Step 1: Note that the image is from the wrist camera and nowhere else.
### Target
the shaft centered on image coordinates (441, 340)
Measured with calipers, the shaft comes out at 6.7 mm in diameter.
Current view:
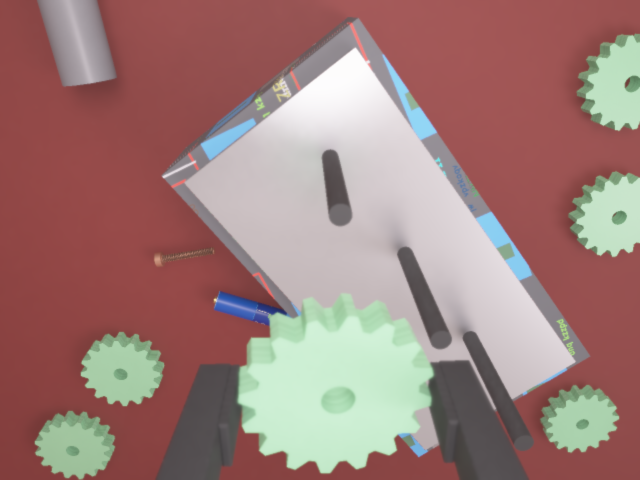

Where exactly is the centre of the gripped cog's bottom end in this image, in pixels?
x=332, y=373
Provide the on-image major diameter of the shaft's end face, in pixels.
22
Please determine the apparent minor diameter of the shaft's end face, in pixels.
18
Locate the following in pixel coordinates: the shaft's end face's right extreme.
x=451, y=337
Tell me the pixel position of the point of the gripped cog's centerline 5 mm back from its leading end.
x=335, y=387
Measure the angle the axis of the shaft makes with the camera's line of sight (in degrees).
36
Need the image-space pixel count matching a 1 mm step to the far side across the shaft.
2.7
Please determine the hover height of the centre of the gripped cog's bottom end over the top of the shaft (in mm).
36.2
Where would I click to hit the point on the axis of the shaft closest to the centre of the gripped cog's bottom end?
x=475, y=423
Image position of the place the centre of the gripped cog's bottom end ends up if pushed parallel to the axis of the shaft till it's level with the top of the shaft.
x=326, y=297
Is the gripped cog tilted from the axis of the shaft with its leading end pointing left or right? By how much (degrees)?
5 degrees left
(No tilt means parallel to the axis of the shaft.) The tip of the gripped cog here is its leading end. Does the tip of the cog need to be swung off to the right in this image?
Yes.
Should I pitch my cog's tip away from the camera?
Yes.
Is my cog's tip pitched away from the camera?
No.
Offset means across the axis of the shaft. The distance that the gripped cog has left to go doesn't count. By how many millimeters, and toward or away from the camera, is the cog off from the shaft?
24.4 mm toward the camera.
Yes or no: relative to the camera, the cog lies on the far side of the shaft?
No
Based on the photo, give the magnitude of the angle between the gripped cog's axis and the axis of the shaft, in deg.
6
